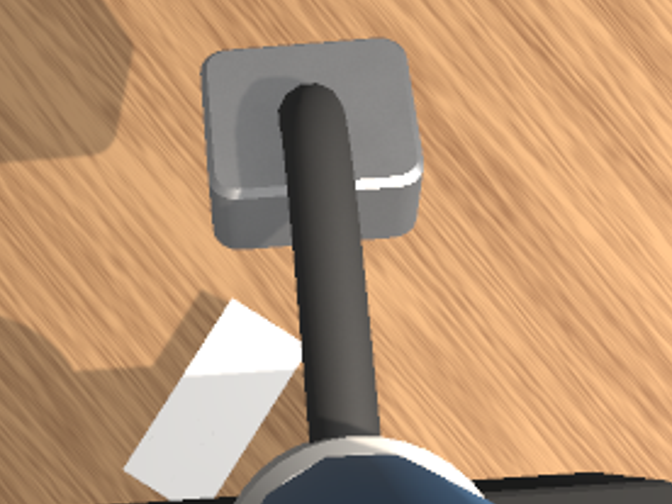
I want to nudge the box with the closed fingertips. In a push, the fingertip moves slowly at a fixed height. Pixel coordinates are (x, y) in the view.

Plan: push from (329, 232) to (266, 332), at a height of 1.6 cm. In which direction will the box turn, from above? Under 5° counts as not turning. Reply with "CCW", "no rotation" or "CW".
no rotation

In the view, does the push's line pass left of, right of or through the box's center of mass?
Through it

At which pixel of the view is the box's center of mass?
(216, 408)
